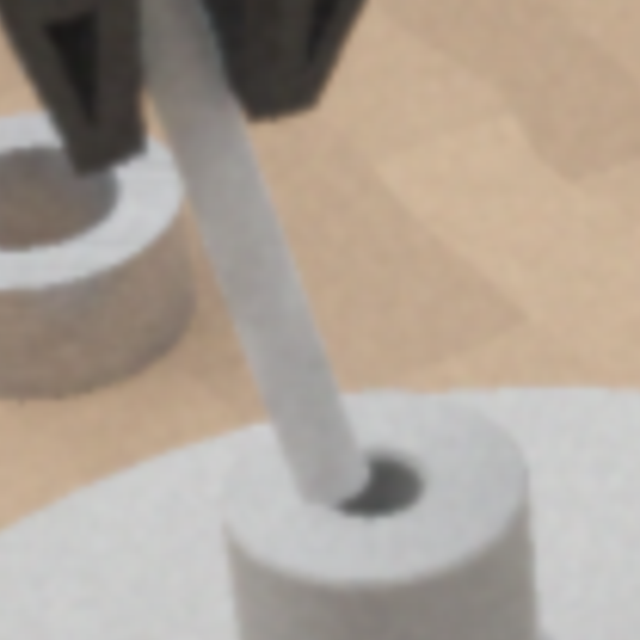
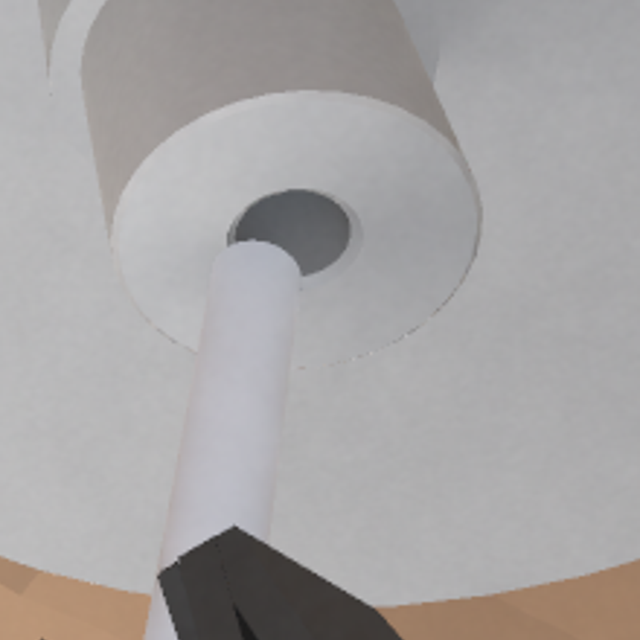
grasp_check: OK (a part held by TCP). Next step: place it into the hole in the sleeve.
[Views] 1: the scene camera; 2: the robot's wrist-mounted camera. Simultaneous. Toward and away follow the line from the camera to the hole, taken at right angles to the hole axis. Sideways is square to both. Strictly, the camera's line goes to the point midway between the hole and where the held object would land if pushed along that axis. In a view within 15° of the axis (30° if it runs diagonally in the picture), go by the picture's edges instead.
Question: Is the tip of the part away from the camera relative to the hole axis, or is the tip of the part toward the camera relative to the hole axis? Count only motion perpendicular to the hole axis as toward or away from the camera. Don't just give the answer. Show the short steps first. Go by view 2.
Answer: View 2: leading end at [256, 272], hole at [294, 240]
View 1: leading end at [334, 486], hole at [374, 482]
Let g be the gap along the axis, d the offset away from view 2's camera, and s the offset to the right in view 2
s ≈ -2.5 mm
In view 2 it looks 1.3 mm out along the axis: 0.63 g + 0.78 d + 0.01 s = 1.3
In view 1 it looks 0.0 mm out along the axis: 0.78 g - 0.62 d - 0.07 s = 0.0
Solving: g = 0.7 mm, d = 1.1 mm
Final answer: away
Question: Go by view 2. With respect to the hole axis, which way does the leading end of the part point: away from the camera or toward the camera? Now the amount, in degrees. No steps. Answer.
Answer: 6° away
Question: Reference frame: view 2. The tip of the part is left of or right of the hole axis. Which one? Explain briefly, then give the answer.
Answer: Leading end at [256, 272], hole at [294, 240]
Gap along the axis ≈ 0.7 mm
Pushed straight in, it lands at [254, 265]
Its miss has a component of 44.8 px left
Scale that way ≈ 18.18 px/mm
Offset = 44.8 / 18.18 = 2.5 mm
Final answer: left
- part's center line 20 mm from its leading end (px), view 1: [237, 222]
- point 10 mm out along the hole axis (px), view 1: [361, 359]
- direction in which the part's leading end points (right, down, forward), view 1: [0.24, 0.78, 0.58]
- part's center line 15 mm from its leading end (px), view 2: [231, 436]
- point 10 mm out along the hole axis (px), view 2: [328, 353]
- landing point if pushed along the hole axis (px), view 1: [335, 494]
